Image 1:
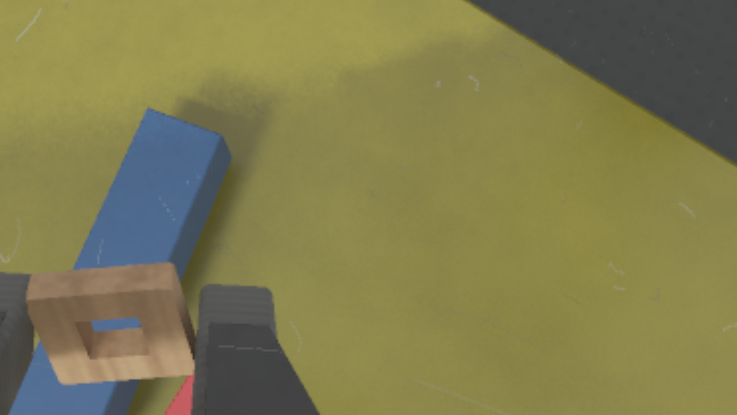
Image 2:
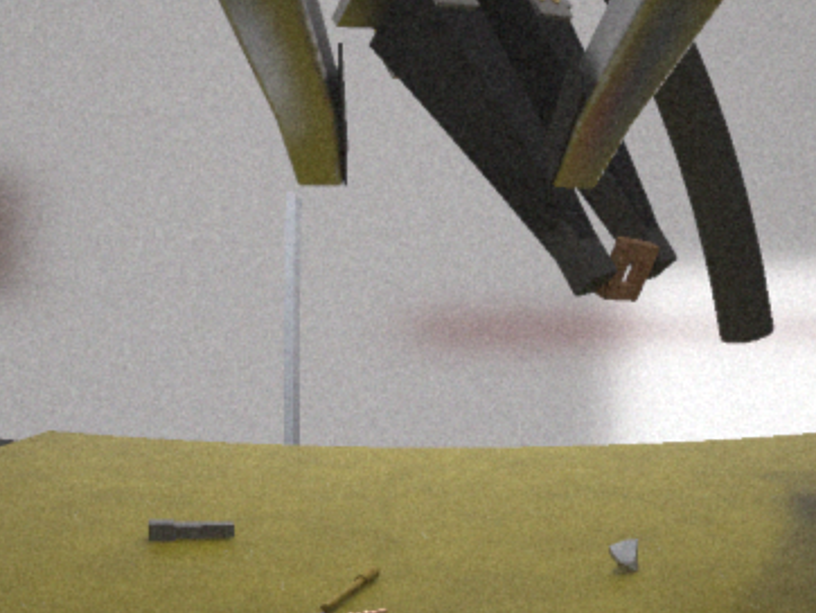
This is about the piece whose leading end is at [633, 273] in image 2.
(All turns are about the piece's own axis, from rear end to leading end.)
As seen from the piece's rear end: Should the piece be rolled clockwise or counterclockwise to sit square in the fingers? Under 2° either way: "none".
Clockwise
